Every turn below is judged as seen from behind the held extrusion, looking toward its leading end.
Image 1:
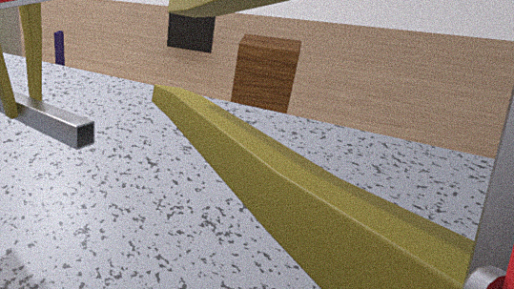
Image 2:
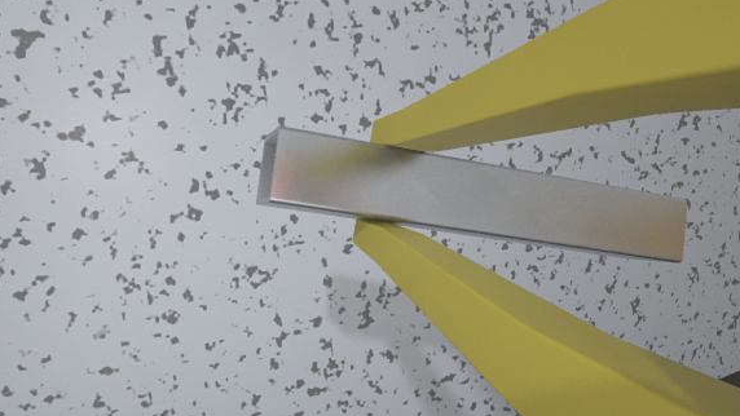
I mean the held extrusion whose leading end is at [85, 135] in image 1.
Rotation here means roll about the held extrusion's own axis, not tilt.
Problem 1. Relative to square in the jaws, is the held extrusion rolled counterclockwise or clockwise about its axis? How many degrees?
counterclockwise, 8.1°
